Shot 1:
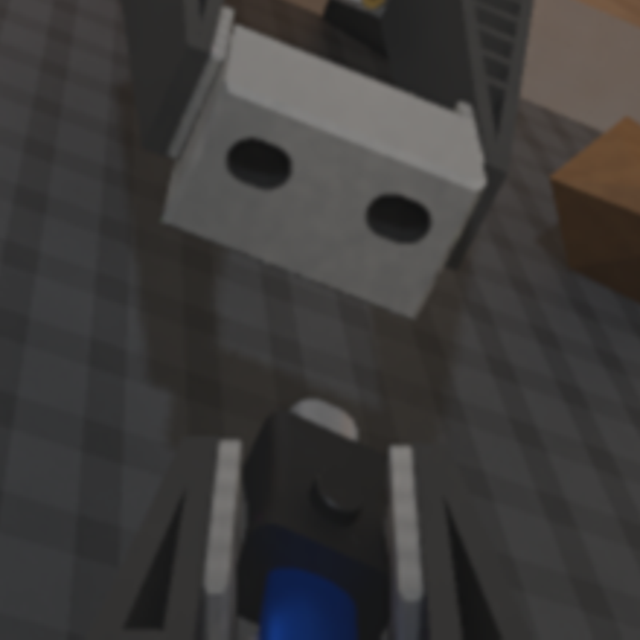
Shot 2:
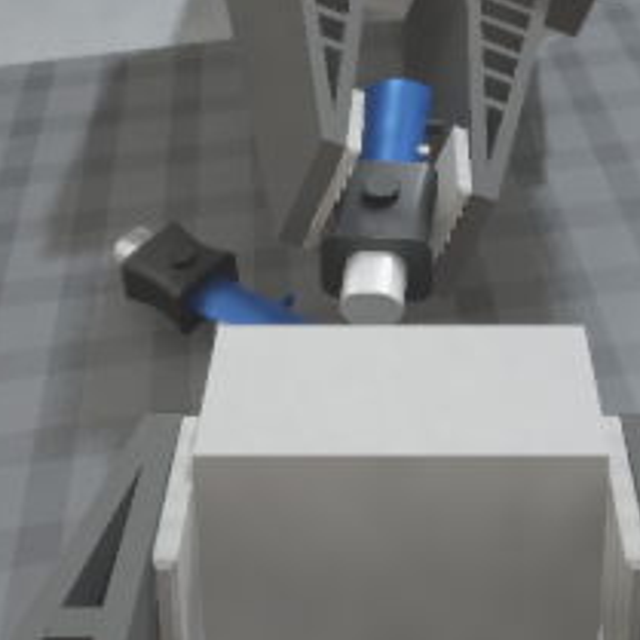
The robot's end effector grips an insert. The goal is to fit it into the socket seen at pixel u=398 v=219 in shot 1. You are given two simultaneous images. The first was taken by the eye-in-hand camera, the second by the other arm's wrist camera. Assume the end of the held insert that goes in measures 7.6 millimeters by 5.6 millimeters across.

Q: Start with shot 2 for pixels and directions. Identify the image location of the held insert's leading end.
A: (371, 310)
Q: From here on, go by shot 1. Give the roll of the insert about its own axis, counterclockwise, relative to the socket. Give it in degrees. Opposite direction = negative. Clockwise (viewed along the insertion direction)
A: -0.6
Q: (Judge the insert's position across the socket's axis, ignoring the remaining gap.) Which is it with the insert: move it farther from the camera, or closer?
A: Move it closer to the camera, 7.3 mm.
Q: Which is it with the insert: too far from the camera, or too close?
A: Too far from the camera, 7.3 mm.
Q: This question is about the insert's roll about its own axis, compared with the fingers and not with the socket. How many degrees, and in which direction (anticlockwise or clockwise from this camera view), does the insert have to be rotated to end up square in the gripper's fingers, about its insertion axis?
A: 23.1°, anticlockwise
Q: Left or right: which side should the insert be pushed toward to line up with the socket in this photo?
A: right
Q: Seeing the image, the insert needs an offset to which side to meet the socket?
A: The right
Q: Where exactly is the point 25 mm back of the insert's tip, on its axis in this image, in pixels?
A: (309, 631)
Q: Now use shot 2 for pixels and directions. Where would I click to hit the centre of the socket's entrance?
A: (307, 391)
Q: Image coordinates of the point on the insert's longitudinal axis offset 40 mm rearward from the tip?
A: (396, 106)
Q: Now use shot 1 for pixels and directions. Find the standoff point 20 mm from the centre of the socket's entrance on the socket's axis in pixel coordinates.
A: (409, 332)
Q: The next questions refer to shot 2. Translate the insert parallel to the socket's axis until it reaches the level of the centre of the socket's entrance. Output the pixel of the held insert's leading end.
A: (365, 481)
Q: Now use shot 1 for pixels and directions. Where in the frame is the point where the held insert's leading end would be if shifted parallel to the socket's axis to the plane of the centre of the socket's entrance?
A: (321, 273)
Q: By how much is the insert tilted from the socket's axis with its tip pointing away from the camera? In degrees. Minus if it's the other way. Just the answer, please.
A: 6.1
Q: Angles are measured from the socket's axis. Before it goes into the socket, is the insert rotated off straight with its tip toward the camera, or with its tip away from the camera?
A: It's rotated with its tip away from the camera.
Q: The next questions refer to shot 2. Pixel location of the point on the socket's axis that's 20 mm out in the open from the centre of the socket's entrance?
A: (320, 257)
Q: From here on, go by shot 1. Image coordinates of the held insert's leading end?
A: (320, 426)
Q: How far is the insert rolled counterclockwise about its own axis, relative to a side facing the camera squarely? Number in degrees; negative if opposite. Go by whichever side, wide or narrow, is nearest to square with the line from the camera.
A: -21.0
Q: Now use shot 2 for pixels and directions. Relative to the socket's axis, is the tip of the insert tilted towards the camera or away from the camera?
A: away
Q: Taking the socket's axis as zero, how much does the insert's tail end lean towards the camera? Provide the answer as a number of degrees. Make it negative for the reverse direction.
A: 5.1
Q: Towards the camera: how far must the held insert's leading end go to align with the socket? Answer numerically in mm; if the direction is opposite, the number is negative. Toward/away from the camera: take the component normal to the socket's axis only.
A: 10.4
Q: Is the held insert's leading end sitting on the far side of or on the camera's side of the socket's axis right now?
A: far side
